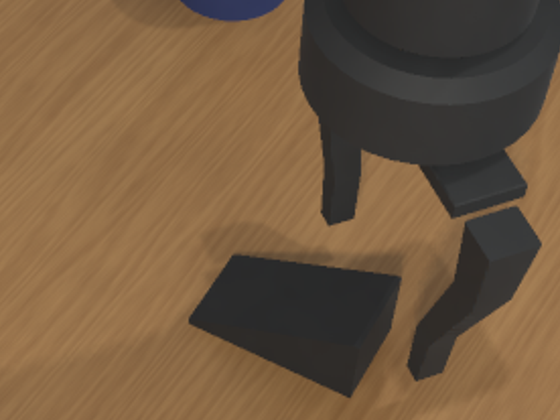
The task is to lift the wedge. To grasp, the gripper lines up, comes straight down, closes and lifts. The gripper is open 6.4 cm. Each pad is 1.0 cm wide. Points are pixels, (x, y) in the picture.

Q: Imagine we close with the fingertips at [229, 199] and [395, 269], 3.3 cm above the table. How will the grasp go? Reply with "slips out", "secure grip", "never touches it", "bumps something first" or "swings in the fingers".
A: never touches it
